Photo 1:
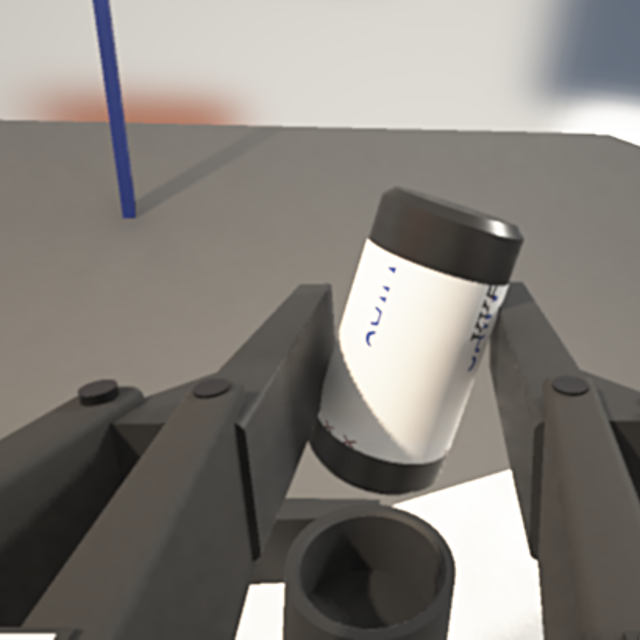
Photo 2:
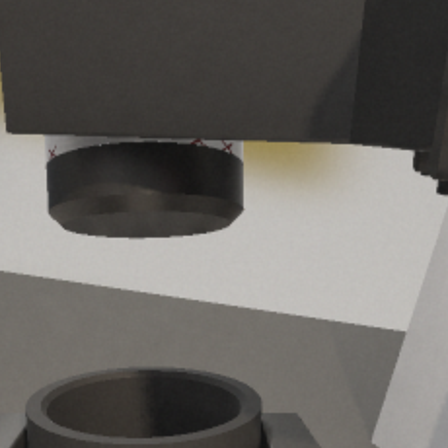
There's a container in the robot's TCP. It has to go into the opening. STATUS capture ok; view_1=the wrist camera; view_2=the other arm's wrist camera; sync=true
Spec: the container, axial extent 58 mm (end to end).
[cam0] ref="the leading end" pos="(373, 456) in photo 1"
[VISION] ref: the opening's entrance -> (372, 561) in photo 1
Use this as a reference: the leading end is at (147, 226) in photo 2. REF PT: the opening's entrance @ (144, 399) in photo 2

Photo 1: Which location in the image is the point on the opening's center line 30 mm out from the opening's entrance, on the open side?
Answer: (381, 450)
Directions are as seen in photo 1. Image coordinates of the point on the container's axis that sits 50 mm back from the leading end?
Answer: (443, 244)
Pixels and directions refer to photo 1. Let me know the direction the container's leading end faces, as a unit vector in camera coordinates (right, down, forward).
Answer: [-0.31, 0.94, 0.16]
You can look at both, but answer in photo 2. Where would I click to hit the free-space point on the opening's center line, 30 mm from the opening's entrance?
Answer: (140, 221)
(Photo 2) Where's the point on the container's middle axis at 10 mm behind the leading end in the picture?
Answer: (145, 161)
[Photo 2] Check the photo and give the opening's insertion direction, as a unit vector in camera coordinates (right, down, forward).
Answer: [0.00, 0.95, 0.31]
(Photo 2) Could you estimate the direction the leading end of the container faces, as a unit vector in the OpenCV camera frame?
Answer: [0.02, 1.00, 0.09]
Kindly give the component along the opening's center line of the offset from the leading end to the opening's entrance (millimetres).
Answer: 29.4 mm
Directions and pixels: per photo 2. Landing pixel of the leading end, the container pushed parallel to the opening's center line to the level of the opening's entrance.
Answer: (150, 403)
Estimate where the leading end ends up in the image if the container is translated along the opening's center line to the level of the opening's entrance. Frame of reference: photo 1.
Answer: (363, 566)
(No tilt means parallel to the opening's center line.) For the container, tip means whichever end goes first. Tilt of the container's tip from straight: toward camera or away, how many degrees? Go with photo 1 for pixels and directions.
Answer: Toward, 3.3°
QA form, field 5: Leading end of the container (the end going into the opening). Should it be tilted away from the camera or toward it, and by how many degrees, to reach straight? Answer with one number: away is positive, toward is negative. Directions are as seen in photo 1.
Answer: 3.3°
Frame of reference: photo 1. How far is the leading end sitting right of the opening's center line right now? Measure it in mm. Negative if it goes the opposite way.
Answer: -1.8
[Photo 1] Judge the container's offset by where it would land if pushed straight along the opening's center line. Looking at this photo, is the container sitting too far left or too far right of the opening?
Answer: It's sitting too far left.
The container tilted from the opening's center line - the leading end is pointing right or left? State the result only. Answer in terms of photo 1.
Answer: Left
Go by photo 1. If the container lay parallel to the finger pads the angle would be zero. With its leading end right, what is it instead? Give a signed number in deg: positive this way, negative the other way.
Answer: -18.9
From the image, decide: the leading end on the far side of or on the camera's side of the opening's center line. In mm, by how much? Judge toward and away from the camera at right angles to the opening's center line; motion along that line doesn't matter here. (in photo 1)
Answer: Camera's side, 1.4 mm
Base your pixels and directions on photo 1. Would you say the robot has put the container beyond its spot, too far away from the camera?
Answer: No
